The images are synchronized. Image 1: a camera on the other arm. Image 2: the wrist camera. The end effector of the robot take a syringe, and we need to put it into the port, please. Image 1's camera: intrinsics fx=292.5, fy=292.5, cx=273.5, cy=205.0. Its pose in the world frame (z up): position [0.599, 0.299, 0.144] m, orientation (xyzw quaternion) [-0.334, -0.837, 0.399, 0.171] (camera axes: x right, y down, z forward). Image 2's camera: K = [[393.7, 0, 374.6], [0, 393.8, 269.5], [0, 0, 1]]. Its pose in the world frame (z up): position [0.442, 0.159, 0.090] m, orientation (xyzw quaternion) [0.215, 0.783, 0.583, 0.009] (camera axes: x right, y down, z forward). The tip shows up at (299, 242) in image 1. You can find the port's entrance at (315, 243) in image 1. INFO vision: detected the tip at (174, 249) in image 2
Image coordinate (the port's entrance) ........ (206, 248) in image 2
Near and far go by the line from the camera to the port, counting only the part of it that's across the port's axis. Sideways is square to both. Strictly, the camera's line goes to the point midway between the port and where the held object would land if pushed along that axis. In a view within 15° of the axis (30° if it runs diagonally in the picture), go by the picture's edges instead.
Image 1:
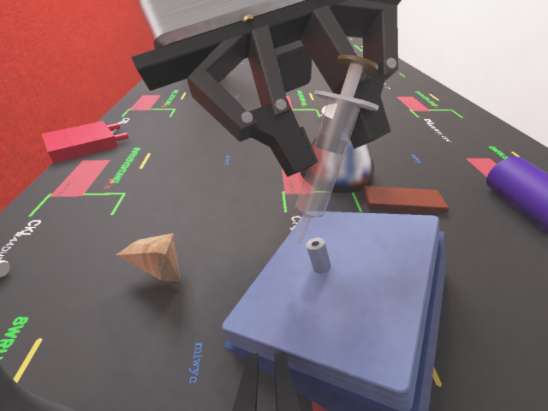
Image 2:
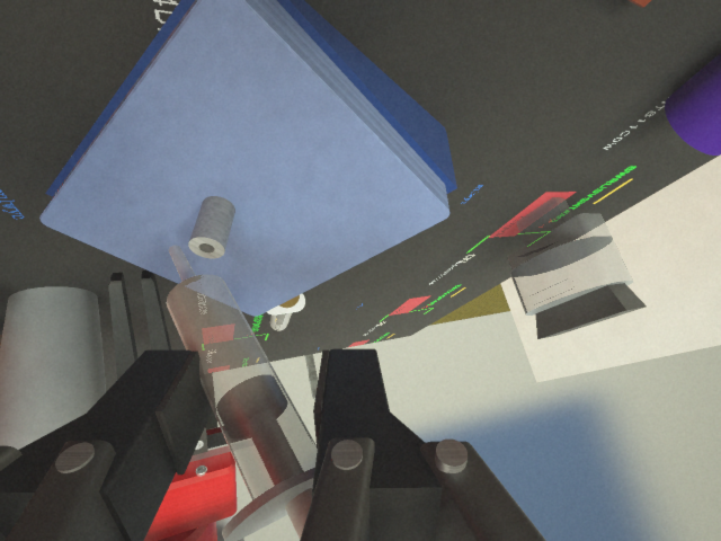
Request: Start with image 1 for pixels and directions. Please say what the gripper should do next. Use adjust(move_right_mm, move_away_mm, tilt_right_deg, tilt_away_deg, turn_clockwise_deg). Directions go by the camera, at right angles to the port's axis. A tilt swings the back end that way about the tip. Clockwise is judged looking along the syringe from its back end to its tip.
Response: adjust(7.6, -0.8, -32, -10, 0)
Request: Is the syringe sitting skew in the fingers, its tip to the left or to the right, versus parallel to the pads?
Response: left
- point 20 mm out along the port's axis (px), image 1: (305, 210)
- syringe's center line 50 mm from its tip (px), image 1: (331, 144)
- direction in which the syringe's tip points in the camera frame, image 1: [-0.26, 0.92, 0.28]
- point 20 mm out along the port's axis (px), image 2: (187, 311)
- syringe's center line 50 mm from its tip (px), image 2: (252, 405)
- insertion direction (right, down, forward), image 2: [-0.01, -0.82, 0.58]
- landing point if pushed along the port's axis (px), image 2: (177, 242)
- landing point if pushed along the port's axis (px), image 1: (300, 246)
